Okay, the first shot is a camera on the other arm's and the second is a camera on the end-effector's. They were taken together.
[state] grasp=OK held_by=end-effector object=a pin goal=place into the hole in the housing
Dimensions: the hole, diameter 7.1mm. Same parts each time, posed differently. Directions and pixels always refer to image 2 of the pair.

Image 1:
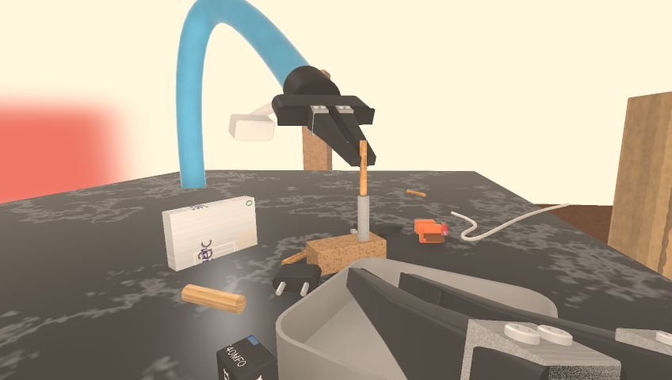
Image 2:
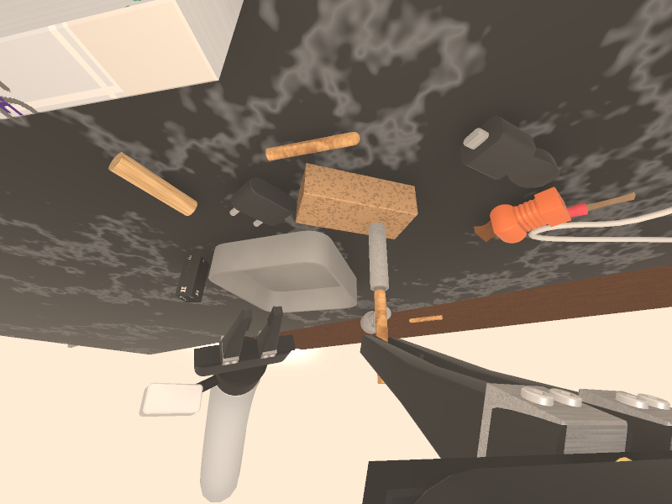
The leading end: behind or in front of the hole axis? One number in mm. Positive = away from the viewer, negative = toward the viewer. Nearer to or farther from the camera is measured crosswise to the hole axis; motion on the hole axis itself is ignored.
0.0
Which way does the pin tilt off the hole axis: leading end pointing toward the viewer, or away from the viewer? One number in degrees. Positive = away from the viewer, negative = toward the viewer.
0.0
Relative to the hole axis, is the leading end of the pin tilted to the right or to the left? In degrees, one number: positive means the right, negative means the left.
0.0
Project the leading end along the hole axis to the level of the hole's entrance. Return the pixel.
(379, 288)
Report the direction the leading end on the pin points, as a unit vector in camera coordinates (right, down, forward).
[0.02, -0.90, 0.44]

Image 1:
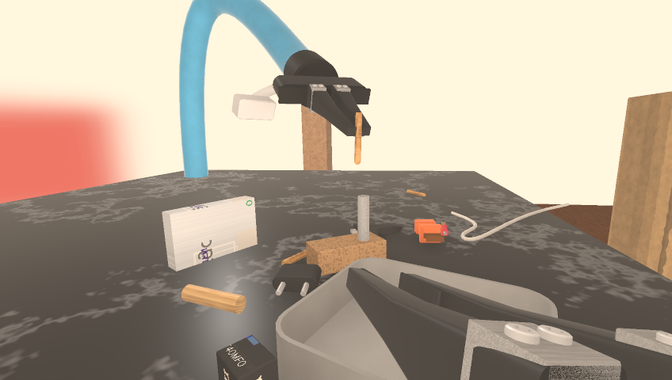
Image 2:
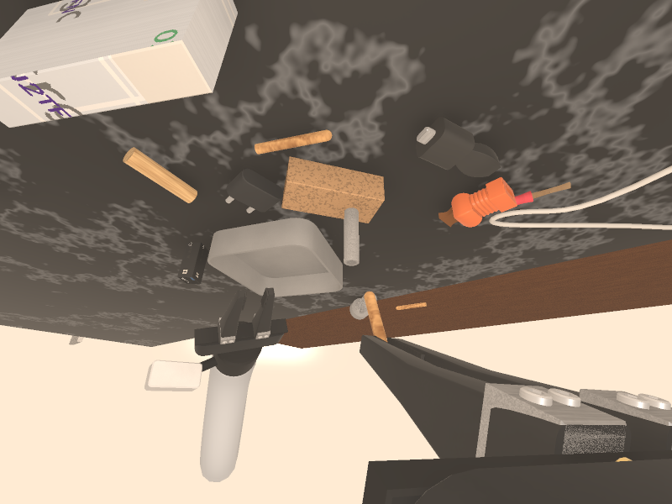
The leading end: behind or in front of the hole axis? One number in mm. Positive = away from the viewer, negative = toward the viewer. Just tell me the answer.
-16.6
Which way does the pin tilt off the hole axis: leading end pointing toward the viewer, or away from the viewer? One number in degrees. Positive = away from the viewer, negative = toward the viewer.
7.3
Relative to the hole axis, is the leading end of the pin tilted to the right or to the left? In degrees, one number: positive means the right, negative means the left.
-11.4
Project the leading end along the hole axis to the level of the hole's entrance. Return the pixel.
(367, 251)
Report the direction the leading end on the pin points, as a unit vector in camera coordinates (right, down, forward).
[-0.16, -0.82, 0.55]

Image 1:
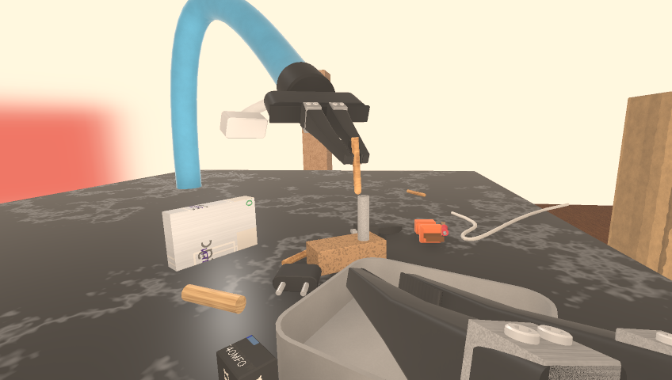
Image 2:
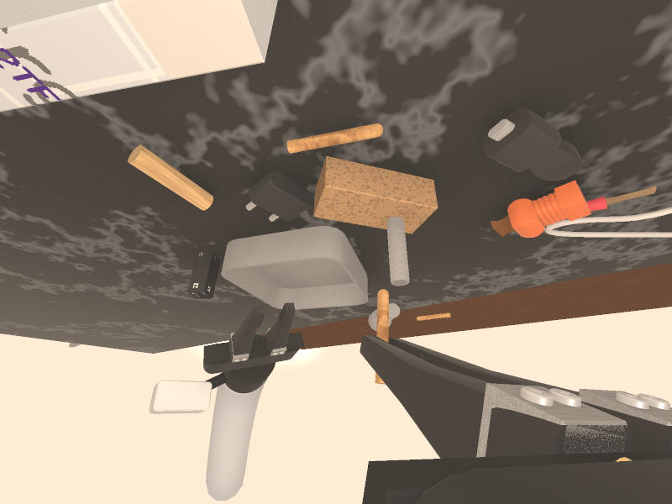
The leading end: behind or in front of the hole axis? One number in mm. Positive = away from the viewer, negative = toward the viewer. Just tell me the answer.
0.8
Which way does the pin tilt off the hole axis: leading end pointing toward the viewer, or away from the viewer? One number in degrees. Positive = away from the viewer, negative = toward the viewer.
0.9
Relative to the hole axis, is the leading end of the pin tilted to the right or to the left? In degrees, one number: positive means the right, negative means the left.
3.7
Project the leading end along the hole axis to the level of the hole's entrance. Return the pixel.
(383, 284)
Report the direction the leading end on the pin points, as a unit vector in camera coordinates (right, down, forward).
[0.09, -0.89, 0.44]

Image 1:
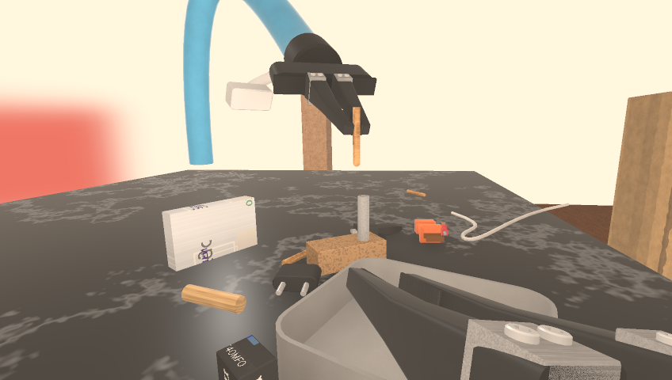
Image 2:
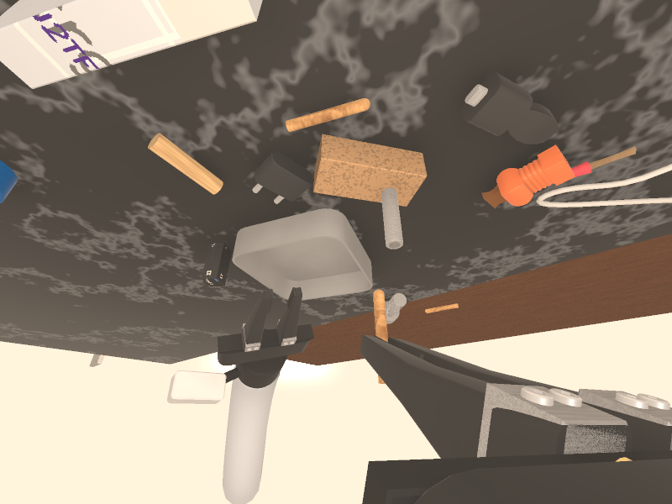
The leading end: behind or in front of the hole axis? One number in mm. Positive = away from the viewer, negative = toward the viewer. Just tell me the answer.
1.8
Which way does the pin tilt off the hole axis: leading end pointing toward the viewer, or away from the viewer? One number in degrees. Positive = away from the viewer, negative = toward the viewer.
0.0
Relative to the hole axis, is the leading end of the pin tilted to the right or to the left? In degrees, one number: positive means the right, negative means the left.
0.0
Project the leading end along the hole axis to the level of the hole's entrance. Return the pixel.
(375, 248)
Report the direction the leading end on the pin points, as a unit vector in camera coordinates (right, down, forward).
[0.01, -0.88, 0.48]
